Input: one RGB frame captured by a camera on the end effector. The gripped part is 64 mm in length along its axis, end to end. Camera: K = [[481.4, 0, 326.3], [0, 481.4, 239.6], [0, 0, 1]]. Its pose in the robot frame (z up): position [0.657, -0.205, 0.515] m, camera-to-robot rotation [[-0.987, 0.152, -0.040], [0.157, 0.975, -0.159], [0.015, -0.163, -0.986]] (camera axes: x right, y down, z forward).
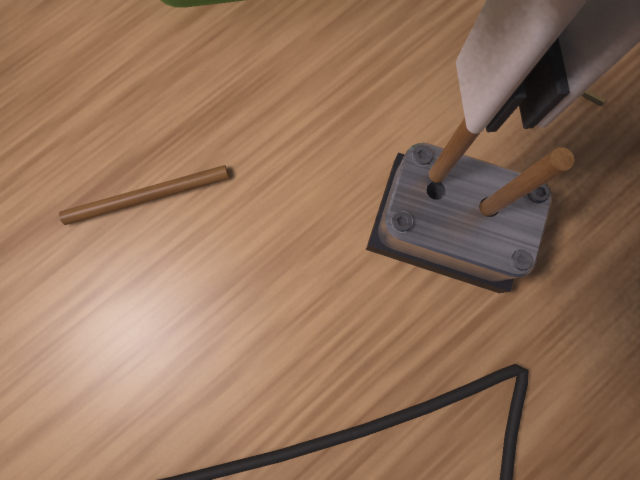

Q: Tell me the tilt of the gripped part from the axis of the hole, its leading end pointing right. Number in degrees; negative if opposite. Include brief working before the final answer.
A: Leading end at [437, 174]
20 mm back along its center line: [455, 148]
If it were straight, that would be at [454, 153]
The difference has a component of 1.3 px right
At about 3.56 px/mm, that's 1.3 / 3.56 = 0.4 mm
Its tail end leans asin(0.4 / 20) = 1° that way, so its leading end points left
Answer: -1
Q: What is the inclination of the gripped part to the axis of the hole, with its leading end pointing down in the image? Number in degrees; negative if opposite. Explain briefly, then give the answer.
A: Leading end at [437, 174]
20 mm back along its center line: [455, 148]
If it were straight, that would be at [454, 153]
The difference has a component of 4.4 px up in the image
At about 3.42 px/mm, that's 4.4 / 3.42 = 1.3 mm
Its tail end leans asin(1.3 / 20) = 4° that way, so its leading end points down in the image
Answer: 4
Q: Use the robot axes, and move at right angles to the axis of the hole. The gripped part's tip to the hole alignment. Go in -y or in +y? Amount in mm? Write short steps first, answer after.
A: Move right ≈ 0.2 mm, along [-0.99, 0.16, 0.00]
Move down in the image ≈ 4.5 mm, along [0.16, 0.99, 0.00]
y: 0.2 × 0.16 + 4.5 × 0.99 = 4.5 mm
Answer: +y, 4.5 mm
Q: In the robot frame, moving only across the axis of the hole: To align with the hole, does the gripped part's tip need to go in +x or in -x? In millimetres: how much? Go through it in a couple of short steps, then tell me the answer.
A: Move right ≈ 0.2 mm, along [-0.99, 0.16, 0.00]
Move down in the image ≈ 4.5 mm, along [0.16, 0.99, 0.00]
x: 0.2 × -0.99 + 4.5 × 0.16 = 0.5 mm
Answer: +x, 0.5 mm
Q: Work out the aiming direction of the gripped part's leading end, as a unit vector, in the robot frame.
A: [0.03, 0.06, -1.00]
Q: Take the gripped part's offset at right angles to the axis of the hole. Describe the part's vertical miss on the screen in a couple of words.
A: Too far up
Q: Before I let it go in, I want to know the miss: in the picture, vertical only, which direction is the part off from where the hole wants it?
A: Up
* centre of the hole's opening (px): [436, 190]
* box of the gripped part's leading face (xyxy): [428, 166, 445, 182]
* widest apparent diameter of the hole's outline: 19 px
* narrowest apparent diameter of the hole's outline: 18 px
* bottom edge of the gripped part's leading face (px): [437, 182]
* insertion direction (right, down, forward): [-0.01, 0.16, 0.99]
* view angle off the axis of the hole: 20°
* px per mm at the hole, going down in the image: 3.0
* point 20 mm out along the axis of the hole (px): [453, 171]
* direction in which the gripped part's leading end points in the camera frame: [-0.03, 0.23, 0.97]
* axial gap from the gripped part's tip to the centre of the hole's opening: 2.5 mm
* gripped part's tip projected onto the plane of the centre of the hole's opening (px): [435, 176]
